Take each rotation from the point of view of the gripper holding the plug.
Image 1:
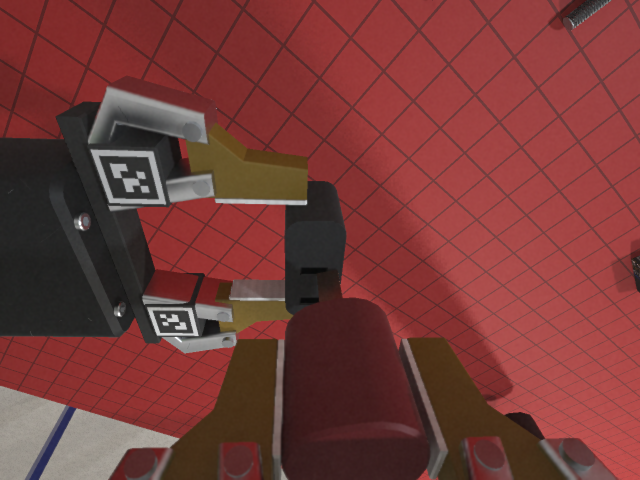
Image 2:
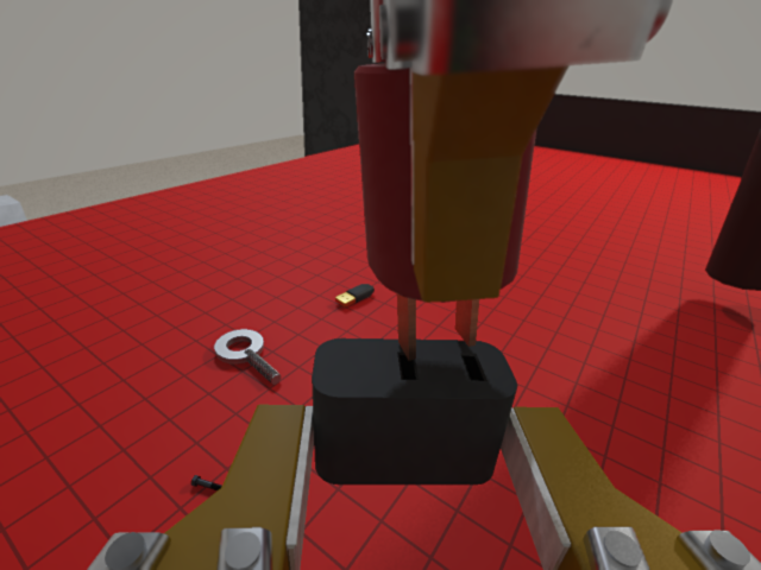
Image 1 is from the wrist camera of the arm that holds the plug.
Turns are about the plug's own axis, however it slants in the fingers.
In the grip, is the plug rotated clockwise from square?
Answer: No

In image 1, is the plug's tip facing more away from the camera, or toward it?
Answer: Away

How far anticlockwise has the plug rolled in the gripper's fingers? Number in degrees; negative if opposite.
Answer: 14
